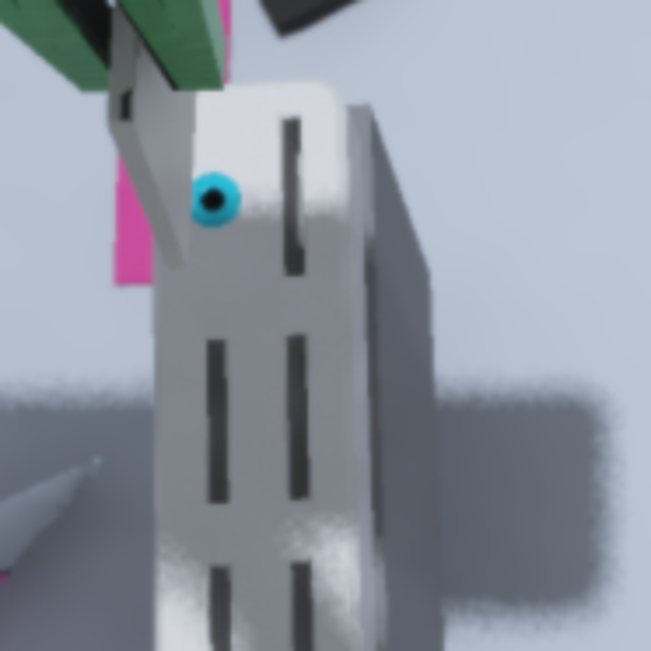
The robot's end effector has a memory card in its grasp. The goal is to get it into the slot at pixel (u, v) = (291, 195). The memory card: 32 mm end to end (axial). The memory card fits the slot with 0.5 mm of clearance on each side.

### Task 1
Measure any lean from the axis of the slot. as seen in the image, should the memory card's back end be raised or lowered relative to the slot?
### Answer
it should be lowered.
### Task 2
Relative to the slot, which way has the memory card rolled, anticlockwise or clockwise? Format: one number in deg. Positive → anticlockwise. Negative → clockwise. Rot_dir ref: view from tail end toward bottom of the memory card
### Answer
-2.6
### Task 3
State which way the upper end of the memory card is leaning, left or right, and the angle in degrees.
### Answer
Right, 9.1 degrees
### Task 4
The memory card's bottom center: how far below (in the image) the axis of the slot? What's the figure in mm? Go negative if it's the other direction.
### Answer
17.1
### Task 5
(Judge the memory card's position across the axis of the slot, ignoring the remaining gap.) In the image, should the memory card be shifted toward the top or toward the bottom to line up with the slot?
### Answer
Toward the top
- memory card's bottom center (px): (183, 161)
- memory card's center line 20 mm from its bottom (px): (152, 61)
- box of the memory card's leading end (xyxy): [168, 55, 199, 270]
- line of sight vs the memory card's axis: 26.2°
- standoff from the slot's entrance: 56.5 mm
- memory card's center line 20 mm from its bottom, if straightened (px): (115, 75)
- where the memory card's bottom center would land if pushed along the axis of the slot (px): (297, 305)
